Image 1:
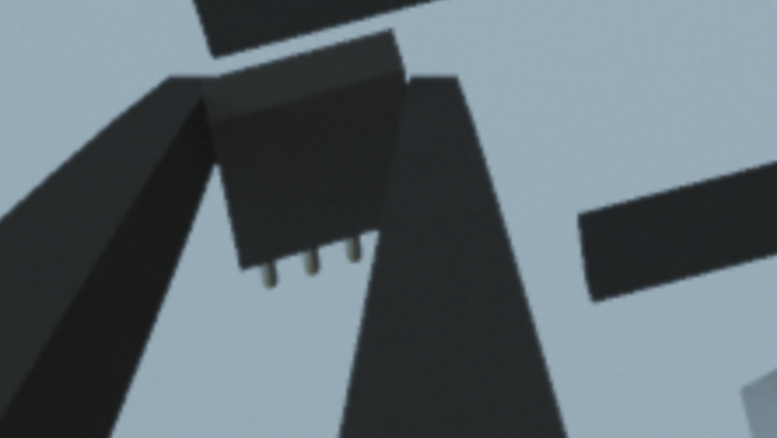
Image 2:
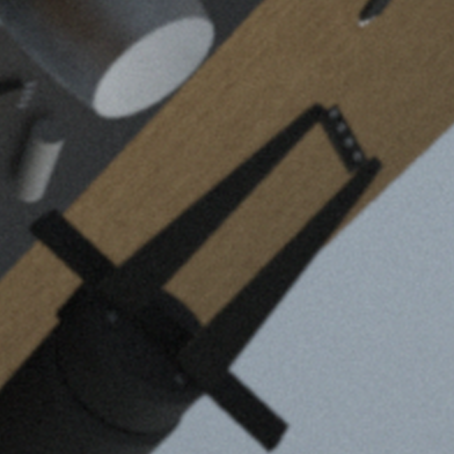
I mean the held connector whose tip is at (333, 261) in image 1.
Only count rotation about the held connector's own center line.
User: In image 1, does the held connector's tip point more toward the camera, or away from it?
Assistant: Away
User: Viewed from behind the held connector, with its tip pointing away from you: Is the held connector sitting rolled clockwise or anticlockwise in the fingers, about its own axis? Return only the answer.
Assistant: Anticlockwise
